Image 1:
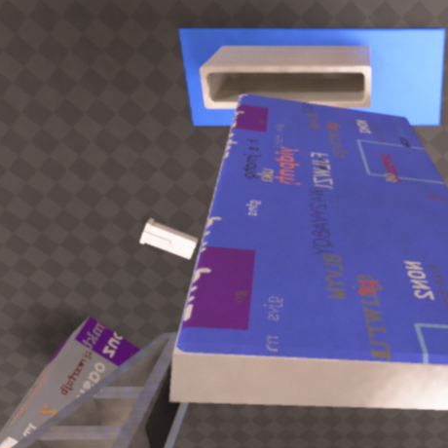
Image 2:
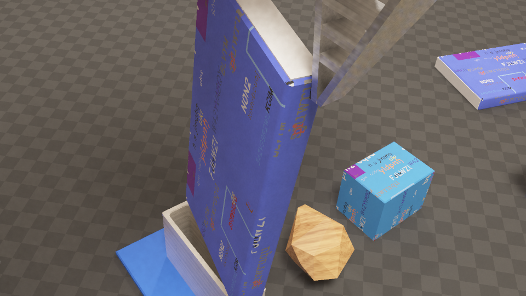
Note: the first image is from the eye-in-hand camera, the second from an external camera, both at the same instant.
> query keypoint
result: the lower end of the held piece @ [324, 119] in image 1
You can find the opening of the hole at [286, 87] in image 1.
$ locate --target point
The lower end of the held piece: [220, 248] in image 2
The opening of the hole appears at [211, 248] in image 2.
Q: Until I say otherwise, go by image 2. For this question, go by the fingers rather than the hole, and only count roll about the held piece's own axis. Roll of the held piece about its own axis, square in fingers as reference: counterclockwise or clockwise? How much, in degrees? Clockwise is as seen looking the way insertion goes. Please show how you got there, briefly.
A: Across its tip, its midline runs from [210, 251] to [230, 244]
Square in the fingers, that would run from [211, 253] to [229, 243]
So it's rolled about 11° clockwise
Answer: 11° clockwise

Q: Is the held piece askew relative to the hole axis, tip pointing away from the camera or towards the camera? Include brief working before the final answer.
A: If it were straight, the held piece would be seen about 38° from end-on
It's seen about 32° from end-on
Its rear end leans 38 - 32 = 6° towards the camera, so its tip points away from the camera
Answer: away

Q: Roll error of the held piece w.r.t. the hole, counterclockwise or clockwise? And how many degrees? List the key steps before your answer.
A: Across its tip, its midline runs from [210, 251] to [230, 244]
Matched to the hole, that would run from [211, 253] to [229, 243]
So it's rolled about 11° clockwise
Answer: 11° clockwise

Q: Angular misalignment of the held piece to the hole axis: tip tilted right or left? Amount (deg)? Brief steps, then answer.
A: Tip at [220, 248]
50 mm back along its center line: [232, 172]
If it were straight, that would be at [221, 161]
The difference has a component of 10.9 px right
At about 2.82 px/mm, that's 10.9 / 2.82 = 3.9 mm
Its rear end leans asin(3.9 / 50) = 4° that way, so its tip points left
Answer: 4° left

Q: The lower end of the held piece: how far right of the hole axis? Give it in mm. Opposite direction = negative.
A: +4.2

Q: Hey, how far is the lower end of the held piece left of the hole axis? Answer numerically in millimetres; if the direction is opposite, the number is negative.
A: -4.2

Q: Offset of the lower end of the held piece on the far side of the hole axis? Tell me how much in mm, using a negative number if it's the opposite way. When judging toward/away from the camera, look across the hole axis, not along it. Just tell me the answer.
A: -15.7

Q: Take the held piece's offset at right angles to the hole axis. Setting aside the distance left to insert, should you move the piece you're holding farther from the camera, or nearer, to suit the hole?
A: Farther

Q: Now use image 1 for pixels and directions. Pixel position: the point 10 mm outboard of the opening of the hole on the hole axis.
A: [283, 96]

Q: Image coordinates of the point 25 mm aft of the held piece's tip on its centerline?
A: [329, 146]

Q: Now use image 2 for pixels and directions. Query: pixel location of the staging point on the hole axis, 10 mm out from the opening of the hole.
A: [210, 235]

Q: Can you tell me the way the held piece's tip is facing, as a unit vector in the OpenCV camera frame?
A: [-0.14, 0.66, 0.74]

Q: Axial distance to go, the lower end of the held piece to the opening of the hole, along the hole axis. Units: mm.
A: 20.8 mm

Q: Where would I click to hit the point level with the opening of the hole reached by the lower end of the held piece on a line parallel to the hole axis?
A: [220, 277]

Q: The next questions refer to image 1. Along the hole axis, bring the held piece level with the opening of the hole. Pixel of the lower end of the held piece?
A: [327, 100]
